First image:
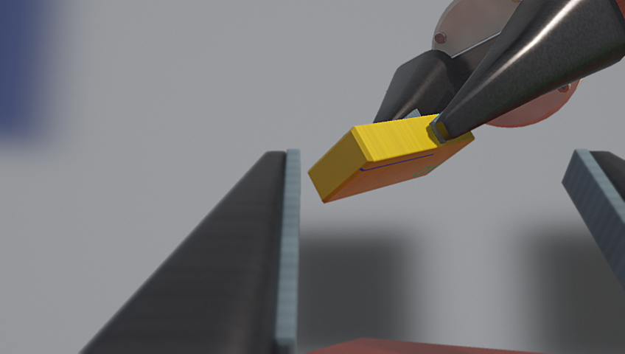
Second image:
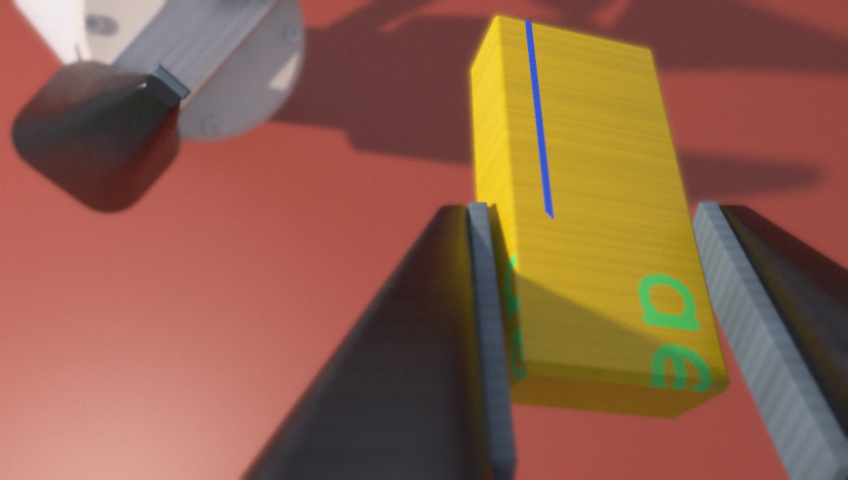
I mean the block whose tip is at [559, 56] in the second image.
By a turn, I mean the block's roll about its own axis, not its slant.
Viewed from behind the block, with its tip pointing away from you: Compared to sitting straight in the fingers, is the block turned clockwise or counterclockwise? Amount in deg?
Clockwise, 15 degrees

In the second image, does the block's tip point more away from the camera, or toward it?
Away
